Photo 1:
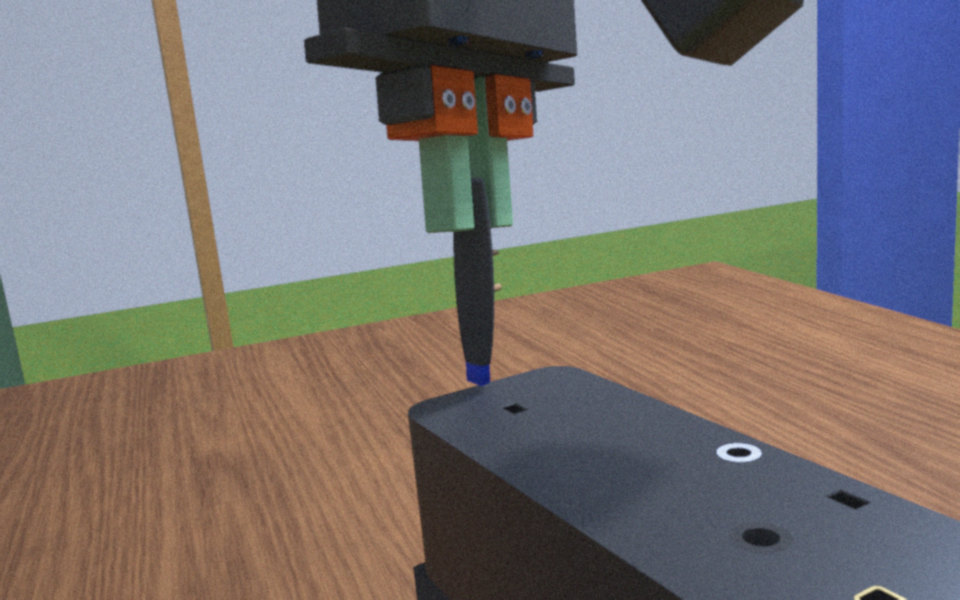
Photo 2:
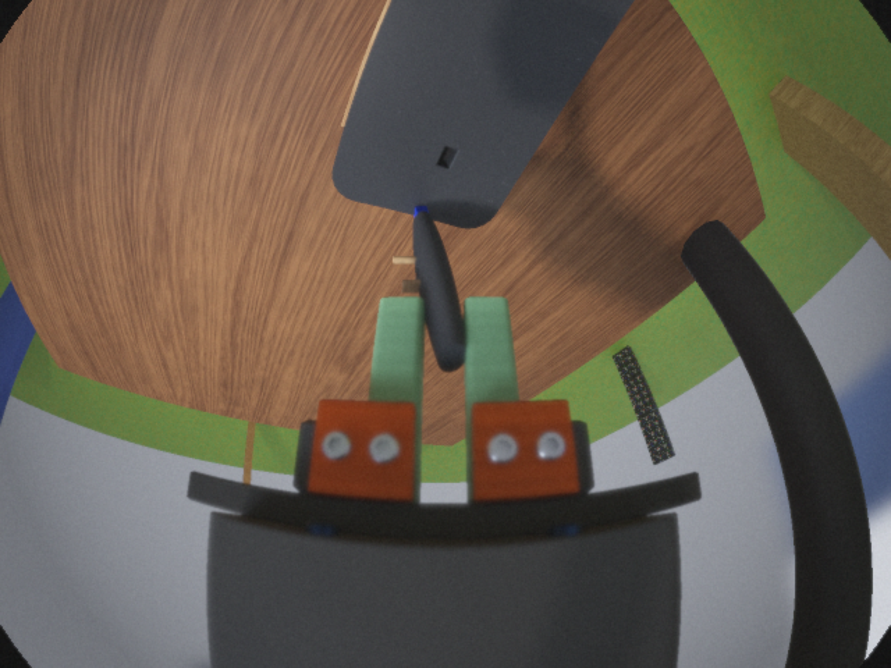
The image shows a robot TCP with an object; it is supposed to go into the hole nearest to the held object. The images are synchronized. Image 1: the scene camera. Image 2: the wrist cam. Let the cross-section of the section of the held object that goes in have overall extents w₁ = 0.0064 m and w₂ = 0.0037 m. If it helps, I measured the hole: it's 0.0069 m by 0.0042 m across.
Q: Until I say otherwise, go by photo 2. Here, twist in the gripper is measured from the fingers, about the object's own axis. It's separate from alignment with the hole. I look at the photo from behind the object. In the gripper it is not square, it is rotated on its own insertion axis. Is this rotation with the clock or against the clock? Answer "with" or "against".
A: with

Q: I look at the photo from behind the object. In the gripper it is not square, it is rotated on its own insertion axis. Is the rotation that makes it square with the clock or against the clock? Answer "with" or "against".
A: against

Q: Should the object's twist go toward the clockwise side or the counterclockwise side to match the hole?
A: clockwise

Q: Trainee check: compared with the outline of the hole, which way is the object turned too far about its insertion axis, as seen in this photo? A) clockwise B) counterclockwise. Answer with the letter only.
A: B

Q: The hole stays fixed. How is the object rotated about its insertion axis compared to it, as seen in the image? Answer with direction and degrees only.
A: counterclockwise 14 degrees

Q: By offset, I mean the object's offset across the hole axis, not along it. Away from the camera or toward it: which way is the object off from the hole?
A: away

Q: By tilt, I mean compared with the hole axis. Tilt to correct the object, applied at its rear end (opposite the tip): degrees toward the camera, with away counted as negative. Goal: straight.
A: -4°

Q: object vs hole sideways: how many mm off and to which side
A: 12.7 mm, left

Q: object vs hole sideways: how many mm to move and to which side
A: 12.7 mm, right

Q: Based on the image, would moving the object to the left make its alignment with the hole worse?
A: Yes

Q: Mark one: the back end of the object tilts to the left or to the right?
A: right

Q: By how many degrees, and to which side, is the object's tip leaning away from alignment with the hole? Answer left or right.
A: 2 degrees, left
